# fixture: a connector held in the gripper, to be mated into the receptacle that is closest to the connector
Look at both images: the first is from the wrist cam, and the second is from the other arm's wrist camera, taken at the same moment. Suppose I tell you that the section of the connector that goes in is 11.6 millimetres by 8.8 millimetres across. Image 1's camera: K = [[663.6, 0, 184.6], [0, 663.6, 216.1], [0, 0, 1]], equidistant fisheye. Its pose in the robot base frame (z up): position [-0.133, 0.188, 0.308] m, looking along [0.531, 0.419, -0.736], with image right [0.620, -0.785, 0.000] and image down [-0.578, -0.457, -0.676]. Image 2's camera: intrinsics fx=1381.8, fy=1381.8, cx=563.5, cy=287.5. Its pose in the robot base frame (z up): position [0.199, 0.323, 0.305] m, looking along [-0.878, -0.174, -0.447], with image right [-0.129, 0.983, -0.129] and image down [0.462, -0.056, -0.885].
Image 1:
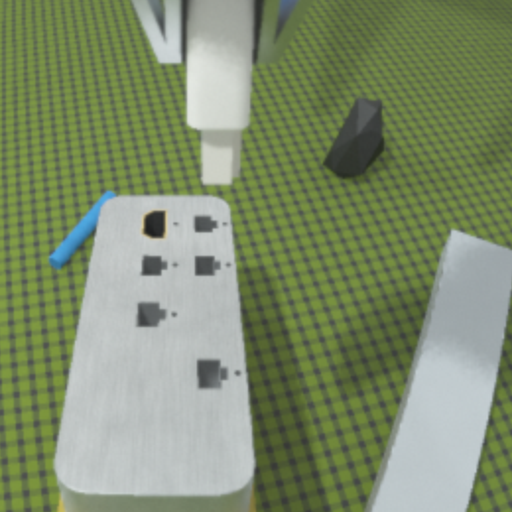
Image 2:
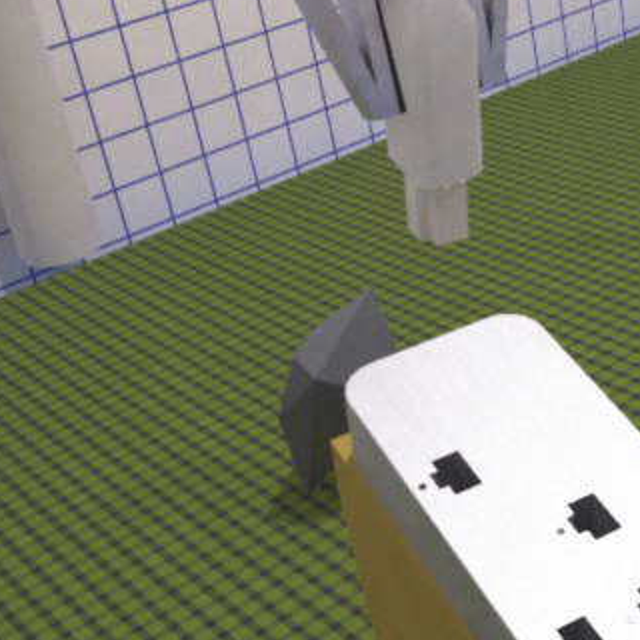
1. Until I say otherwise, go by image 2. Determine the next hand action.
It's lined up and straight, so slide it straight in.
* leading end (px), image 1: (215, 172)
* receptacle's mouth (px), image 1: (209, 373)
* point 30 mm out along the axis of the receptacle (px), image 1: (211, 297)
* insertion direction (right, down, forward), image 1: [0.00, 0.84, 0.54]
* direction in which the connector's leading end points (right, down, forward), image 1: [0.00, 0.84, 0.54]
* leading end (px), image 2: (439, 226)
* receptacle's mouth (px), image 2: (456, 472)
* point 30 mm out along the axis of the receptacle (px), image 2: (450, 374)
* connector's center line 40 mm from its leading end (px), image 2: (427, 44)
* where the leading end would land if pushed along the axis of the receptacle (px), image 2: (456, 472)
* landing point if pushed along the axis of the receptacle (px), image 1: (209, 374)
